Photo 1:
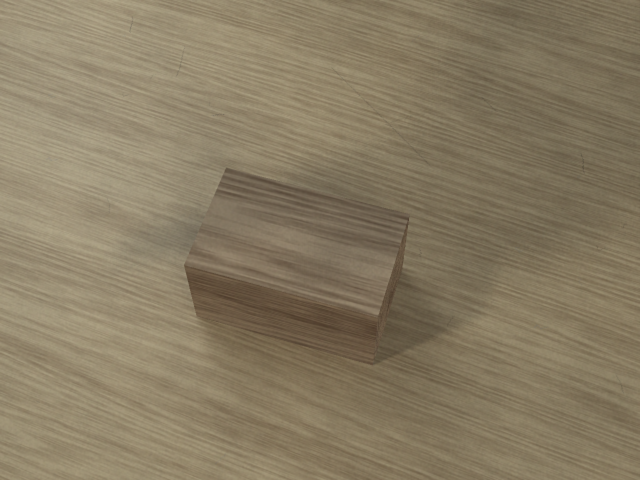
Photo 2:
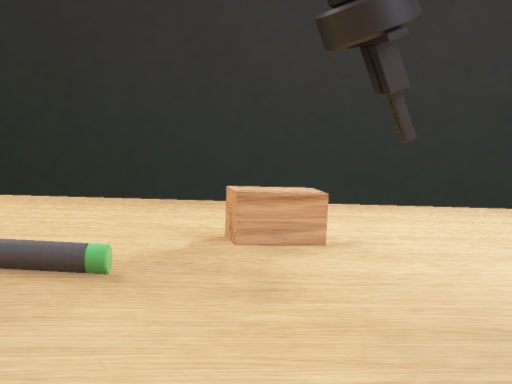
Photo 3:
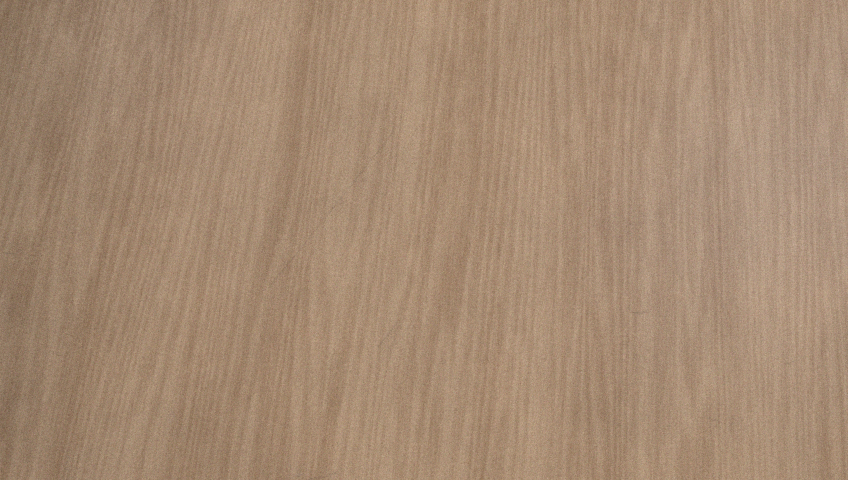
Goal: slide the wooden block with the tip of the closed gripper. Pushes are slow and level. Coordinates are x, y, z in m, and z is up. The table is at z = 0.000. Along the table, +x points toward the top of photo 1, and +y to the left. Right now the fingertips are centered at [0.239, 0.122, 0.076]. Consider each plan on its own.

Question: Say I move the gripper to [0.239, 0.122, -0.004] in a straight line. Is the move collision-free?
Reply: No.

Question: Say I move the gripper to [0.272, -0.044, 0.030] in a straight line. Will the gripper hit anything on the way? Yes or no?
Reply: Yes

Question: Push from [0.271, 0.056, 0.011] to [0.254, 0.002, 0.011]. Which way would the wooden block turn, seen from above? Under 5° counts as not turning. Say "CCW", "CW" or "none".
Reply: CCW

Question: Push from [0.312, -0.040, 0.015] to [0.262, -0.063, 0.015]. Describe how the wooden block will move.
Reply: It slides, and turns clockwise by about 15° (seen from above).

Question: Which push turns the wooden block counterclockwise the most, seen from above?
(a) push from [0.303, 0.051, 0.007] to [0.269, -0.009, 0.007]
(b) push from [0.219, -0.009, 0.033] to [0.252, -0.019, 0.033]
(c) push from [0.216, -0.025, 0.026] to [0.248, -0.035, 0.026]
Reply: (c)

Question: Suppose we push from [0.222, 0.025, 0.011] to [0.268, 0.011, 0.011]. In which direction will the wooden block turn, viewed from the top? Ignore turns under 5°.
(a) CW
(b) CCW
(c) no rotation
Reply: a

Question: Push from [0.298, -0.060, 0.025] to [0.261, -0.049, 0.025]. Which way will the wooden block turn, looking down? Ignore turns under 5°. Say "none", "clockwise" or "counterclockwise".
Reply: clockwise

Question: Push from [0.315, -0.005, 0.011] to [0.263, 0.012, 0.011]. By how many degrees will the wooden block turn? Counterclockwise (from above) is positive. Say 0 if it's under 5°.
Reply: 41
